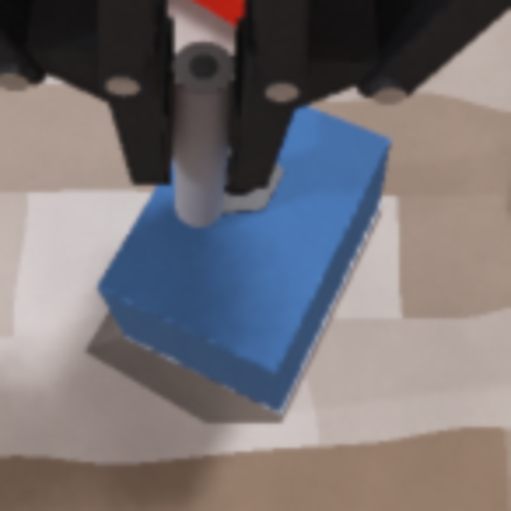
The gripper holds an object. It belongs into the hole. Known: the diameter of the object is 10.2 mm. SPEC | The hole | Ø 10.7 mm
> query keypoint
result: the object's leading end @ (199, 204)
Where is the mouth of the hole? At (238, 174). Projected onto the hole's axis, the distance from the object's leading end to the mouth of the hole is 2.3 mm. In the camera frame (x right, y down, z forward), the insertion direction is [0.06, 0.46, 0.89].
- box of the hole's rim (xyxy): [214, 153, 262, 196]
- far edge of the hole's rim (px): (234, 153)
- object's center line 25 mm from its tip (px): (200, 150)
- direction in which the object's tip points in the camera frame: [-0.06, 0.44, 0.89]
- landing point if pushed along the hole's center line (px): (200, 209)

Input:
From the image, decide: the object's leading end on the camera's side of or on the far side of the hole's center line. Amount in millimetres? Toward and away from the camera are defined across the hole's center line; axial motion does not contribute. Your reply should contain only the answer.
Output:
6.6 mm to the camera's side

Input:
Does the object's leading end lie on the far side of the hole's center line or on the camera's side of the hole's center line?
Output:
camera's side

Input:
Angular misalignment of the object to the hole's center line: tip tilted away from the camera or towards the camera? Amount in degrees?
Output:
2° away

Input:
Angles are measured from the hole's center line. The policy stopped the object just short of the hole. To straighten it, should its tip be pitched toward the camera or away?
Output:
Its tip should be pitched toward the camera.

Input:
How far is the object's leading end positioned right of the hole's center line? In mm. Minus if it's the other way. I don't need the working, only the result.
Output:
-9.6

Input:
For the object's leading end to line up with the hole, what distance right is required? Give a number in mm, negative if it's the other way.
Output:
+9.6

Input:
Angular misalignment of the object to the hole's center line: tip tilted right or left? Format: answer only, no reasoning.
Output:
left

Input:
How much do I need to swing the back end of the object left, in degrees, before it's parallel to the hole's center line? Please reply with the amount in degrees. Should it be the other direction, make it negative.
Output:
+6
